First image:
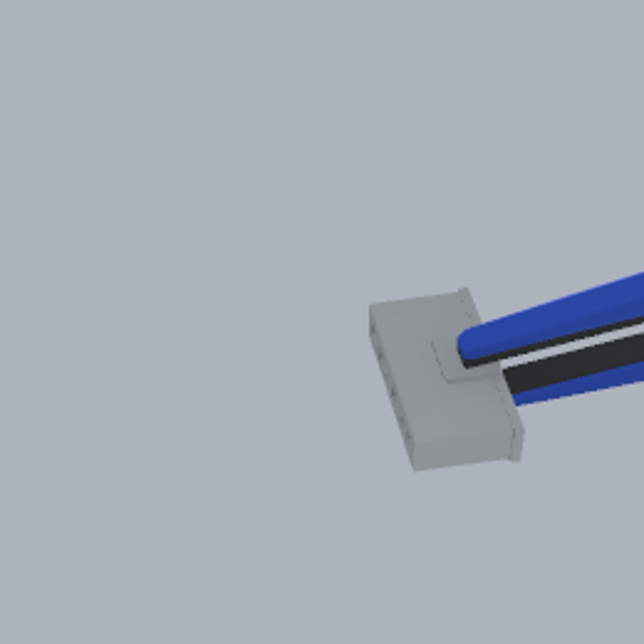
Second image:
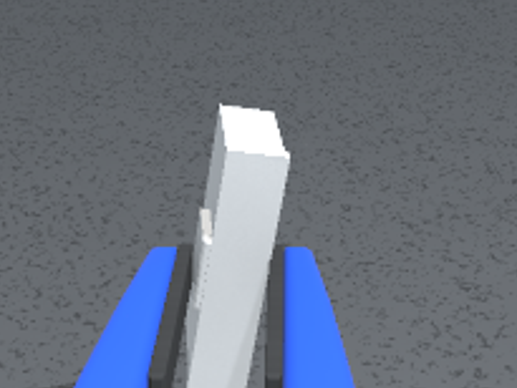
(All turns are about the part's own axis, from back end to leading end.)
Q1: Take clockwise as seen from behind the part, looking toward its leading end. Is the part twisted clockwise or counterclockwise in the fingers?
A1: Clockwise

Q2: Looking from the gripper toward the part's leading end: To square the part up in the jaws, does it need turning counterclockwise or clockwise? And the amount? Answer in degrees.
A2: 10° counterclockwise

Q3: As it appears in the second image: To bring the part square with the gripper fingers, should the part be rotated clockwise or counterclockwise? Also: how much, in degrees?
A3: 10° counterclockwise
